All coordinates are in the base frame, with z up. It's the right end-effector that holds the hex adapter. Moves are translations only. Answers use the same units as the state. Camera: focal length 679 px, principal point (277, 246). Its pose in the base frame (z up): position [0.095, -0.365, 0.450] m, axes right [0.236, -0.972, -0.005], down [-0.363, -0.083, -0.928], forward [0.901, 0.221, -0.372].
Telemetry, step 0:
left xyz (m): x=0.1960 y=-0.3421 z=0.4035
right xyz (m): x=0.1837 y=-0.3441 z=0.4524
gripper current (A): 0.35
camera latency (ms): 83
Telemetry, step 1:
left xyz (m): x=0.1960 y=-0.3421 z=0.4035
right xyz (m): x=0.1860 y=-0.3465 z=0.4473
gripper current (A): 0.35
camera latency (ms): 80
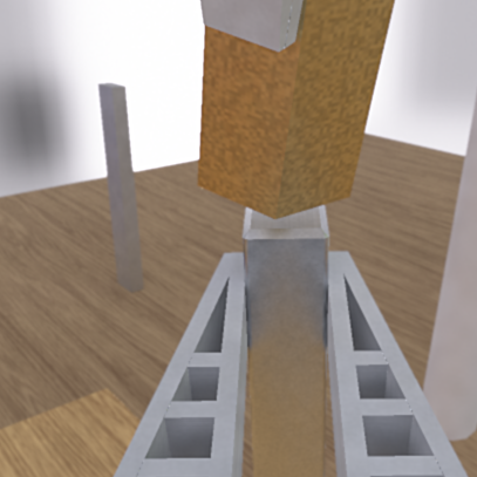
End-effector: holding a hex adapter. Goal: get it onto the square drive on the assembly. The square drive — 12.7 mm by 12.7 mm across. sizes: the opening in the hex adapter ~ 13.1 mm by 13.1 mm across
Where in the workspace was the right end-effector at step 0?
x=0.1837 y=-0.3441 z=0.4524
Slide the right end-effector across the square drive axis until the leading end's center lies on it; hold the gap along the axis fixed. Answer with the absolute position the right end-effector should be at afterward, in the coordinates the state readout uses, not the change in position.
x=0.1824 y=-0.3492 z=0.4470
